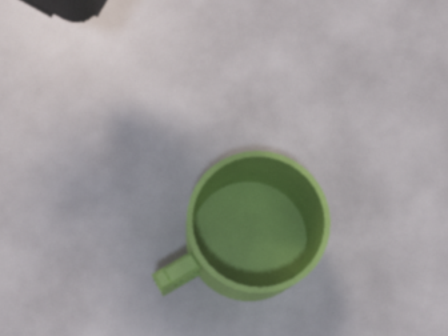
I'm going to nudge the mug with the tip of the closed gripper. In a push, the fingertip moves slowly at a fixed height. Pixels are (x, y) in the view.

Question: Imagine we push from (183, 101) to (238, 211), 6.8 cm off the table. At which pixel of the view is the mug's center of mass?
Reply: (244, 236)

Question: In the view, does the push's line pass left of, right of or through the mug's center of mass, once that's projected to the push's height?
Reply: Through it

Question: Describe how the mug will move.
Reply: It slides along with almost no turn.
